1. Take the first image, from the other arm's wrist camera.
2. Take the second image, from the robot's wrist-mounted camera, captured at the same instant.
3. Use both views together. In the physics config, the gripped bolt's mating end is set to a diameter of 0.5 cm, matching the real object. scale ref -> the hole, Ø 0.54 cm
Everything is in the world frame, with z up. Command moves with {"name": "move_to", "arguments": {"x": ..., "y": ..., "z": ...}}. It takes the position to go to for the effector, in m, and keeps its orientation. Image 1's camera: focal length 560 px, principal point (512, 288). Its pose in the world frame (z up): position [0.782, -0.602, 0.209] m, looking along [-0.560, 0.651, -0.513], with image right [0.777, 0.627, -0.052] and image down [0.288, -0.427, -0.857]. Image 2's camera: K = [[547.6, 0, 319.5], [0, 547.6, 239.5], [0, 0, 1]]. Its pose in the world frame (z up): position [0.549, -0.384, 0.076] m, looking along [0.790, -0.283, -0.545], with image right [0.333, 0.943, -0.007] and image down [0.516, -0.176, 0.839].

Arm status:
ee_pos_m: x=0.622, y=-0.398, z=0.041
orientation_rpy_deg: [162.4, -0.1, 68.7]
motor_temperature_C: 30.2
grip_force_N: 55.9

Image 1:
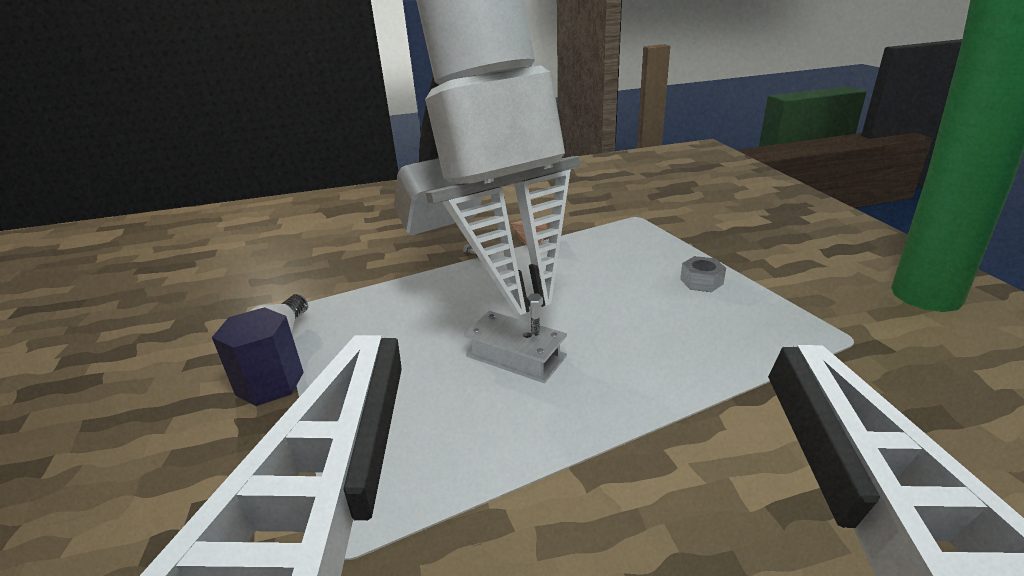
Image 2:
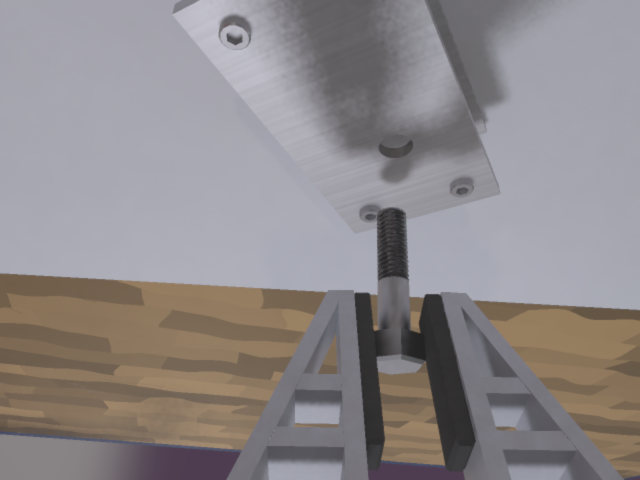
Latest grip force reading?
55.9 N
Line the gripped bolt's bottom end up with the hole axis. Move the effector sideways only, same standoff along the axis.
{"name": "move_to", "arguments": {"x": 0.613, "y": -0.395, "z": 0.041}}
